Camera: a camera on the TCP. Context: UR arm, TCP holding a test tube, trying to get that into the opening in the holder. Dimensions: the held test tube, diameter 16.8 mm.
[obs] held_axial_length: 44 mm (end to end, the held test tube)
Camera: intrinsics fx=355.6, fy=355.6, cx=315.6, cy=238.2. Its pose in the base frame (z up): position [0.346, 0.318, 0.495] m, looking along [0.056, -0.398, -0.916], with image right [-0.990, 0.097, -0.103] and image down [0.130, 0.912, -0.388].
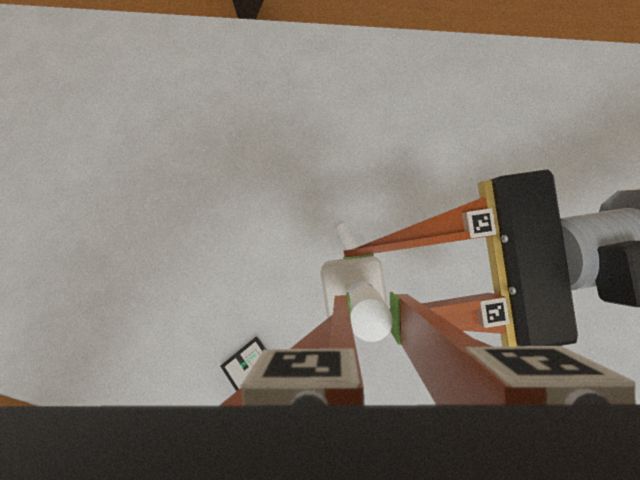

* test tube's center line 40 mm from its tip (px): (370, 318)
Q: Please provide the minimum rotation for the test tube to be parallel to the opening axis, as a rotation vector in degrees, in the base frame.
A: [0, -2, 1]
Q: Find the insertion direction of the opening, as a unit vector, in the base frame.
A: [0.00, -0.39, -0.92]
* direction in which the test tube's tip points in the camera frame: [0.09, 0.00, 1.00]
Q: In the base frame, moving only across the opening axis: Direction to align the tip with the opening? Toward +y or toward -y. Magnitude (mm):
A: +y, 2.4 mm
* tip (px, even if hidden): (365, 301)
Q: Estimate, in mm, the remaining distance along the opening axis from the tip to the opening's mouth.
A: Unclear from nearly end-on: roughly 12 to 34 mm. A look from the side would settle it.
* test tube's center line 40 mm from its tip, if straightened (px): (373, 318)
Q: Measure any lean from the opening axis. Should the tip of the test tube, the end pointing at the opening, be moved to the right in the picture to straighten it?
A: No
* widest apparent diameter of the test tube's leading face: 29 px
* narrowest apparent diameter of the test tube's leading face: 29 px
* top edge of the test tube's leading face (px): (365, 286)
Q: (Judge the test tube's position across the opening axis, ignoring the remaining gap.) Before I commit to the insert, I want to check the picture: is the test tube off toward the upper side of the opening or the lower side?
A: It's off toward the upper side in the picture.
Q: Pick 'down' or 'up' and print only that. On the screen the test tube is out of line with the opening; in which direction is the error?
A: up
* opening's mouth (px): (361, 296)
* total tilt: 1.8°
